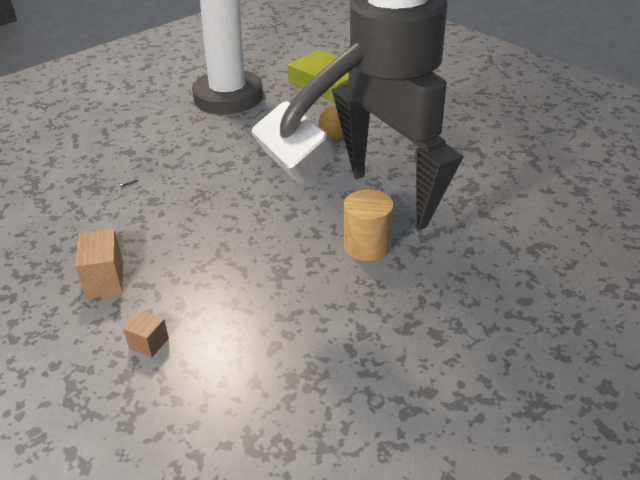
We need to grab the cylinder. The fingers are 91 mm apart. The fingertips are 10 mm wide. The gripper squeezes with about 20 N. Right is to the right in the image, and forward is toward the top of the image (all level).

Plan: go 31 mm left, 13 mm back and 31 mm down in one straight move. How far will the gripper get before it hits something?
All the way
